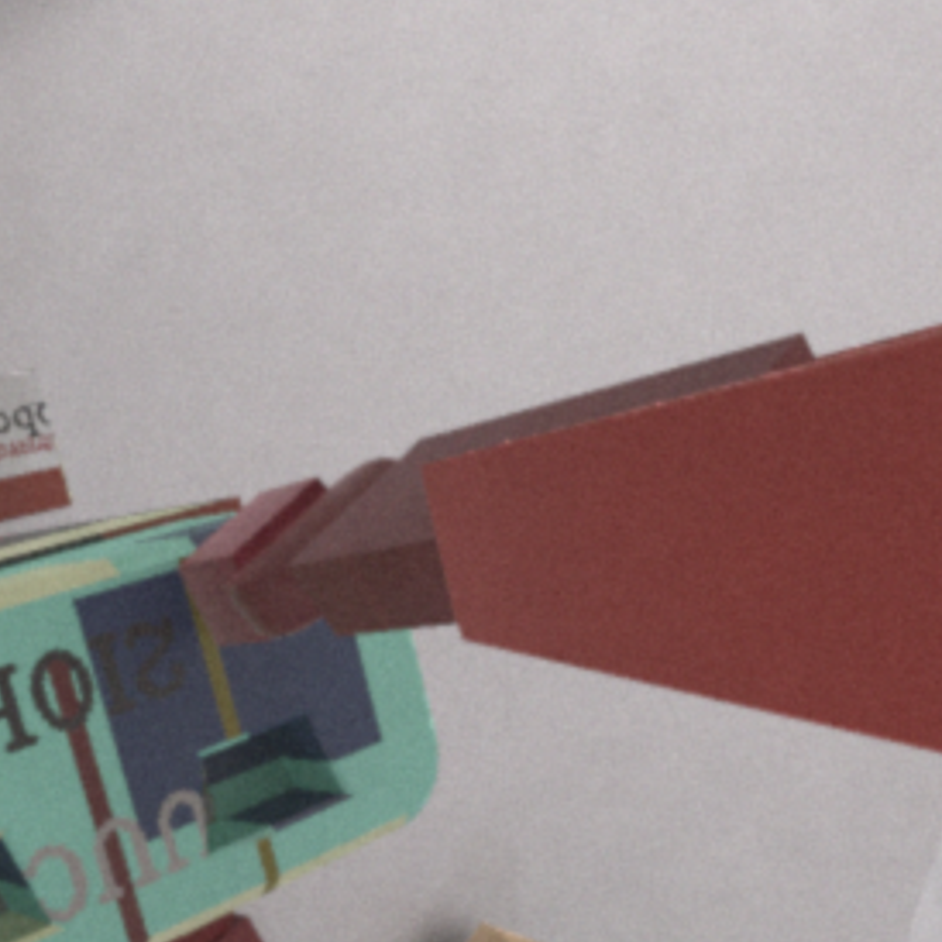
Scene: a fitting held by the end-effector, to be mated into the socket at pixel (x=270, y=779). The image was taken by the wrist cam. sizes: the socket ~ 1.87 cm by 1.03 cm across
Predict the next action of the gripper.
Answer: Tilt the fitting's tail end 3° toward the bottom of the picture, pivoting on its tip. Turn it 23° clockwise, as seen from its tail end. Shift the fitting 23 mm toward the bottom of the picture and 5 mm to the far side. Then push it straight in.
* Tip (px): [231, 565]
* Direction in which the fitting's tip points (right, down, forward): [-0.64, 0.04, 0.77]
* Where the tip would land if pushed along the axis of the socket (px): [229, 565]
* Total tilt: 3°
